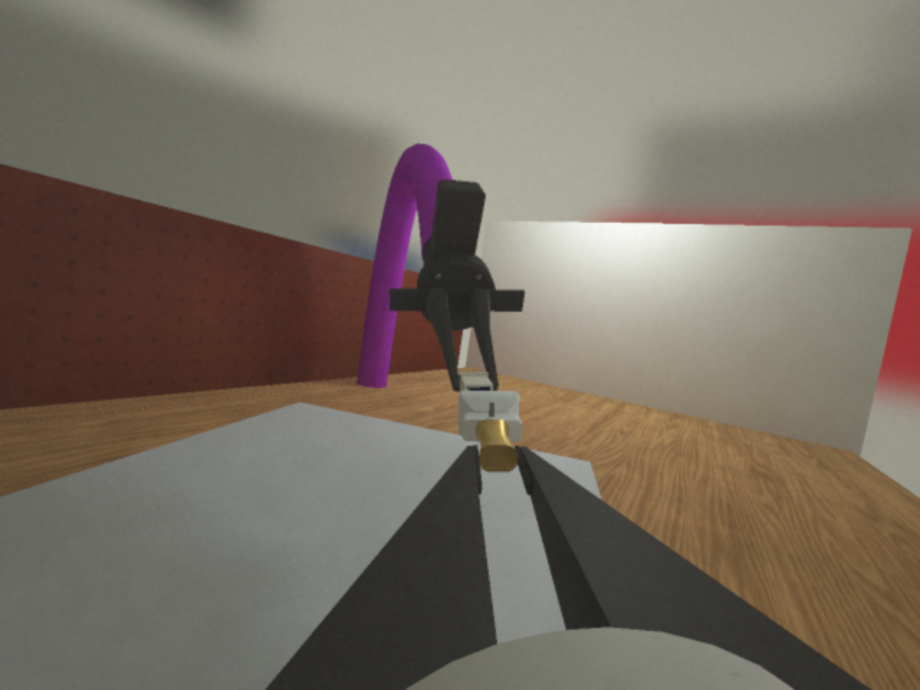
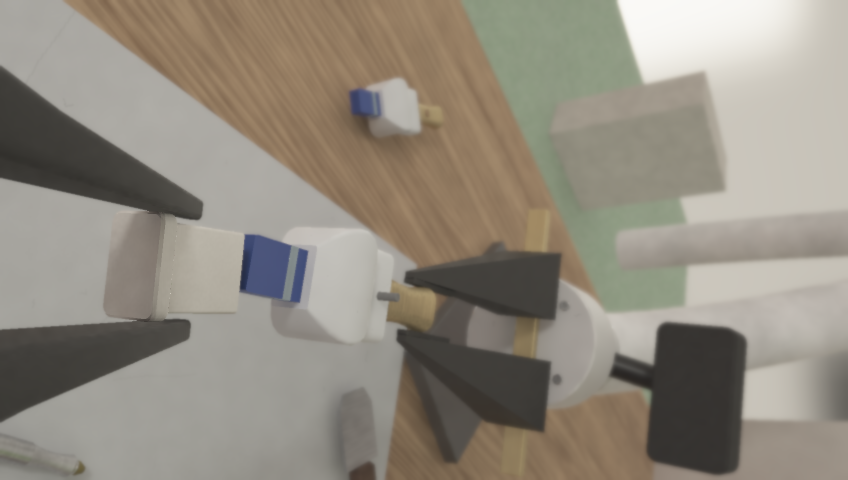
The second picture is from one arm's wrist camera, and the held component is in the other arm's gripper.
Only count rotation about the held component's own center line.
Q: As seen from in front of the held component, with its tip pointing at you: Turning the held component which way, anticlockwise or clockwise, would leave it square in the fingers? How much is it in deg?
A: 0°
